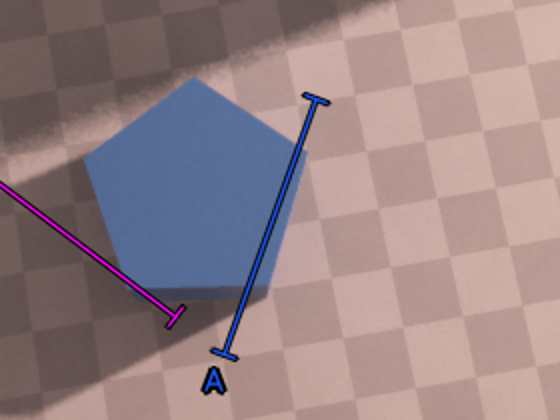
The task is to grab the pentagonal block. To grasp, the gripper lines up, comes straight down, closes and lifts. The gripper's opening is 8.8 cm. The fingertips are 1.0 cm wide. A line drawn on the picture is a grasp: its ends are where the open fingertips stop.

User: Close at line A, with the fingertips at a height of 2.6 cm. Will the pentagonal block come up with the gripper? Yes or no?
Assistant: Yes
